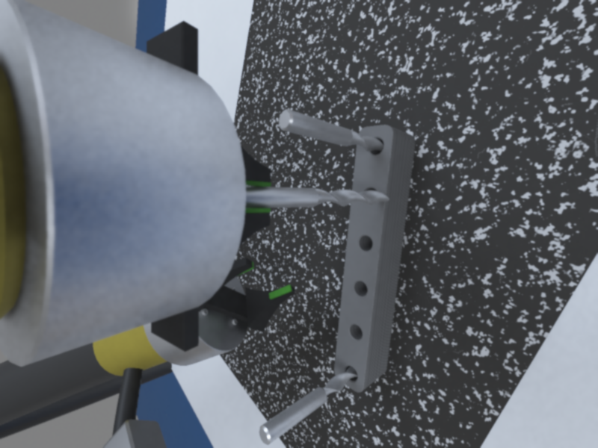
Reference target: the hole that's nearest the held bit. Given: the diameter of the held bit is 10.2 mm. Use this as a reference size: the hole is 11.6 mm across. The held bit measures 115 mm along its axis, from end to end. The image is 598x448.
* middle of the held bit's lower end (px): (383, 198)
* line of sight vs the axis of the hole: 31 degrees
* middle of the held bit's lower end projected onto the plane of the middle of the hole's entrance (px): (384, 198)
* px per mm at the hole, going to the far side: 1.2

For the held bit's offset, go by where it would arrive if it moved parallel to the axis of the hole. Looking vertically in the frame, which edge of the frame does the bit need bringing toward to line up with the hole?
The top edge
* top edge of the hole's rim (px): (370, 188)
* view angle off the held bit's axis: 35 degrees

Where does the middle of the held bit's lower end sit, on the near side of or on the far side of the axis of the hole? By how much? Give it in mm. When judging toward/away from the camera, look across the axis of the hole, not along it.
near side, 12 mm
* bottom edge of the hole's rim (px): (369, 204)
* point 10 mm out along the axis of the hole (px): (362, 195)
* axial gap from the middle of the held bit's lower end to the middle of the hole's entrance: 2 mm

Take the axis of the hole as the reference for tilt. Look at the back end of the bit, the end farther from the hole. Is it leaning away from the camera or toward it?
Away

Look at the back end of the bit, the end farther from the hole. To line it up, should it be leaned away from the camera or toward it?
Toward it
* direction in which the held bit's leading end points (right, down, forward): [0.79, -0.05, 0.61]
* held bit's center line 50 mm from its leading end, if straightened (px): (338, 196)
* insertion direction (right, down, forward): [0.71, -0.04, 0.70]

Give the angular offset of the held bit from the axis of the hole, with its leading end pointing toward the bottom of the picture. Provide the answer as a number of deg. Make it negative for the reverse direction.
-1

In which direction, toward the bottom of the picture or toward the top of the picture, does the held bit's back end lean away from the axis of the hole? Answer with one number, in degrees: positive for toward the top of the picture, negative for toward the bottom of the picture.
-1
